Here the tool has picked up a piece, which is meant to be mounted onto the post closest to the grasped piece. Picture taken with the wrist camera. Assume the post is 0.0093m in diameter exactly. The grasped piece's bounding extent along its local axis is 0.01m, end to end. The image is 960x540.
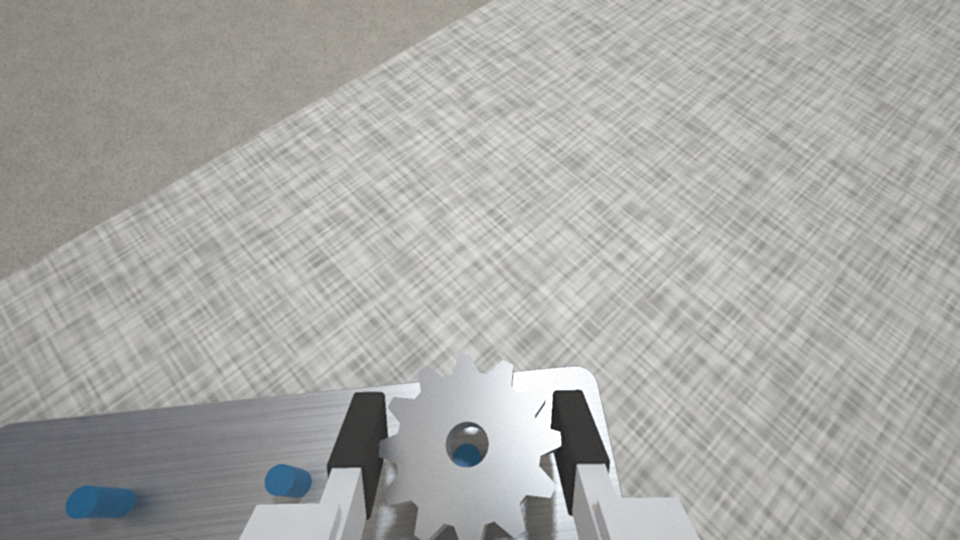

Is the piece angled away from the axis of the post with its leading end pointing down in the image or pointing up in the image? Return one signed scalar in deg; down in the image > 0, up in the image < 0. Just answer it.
0
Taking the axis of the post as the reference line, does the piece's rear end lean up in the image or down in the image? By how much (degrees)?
0 degrees
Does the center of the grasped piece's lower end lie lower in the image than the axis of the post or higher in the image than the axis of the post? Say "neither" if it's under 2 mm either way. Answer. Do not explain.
neither
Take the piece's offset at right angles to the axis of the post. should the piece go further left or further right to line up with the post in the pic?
further left
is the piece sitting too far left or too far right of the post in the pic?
too far right
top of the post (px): [466, 458]
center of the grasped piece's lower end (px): [471, 448]
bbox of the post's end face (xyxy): [452, 443, 481, 474]
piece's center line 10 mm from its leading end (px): [467, 444]
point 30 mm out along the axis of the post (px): [466, 446]
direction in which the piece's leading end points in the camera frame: [0.10, 0.46, 0.88]
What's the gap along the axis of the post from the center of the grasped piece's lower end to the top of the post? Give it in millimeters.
Hard to tell from nearly end-on: probably 8 to 26 mm. A look from the side would settle it.
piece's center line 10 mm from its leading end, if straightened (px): [471, 444]
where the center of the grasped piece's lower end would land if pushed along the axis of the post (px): [471, 456]
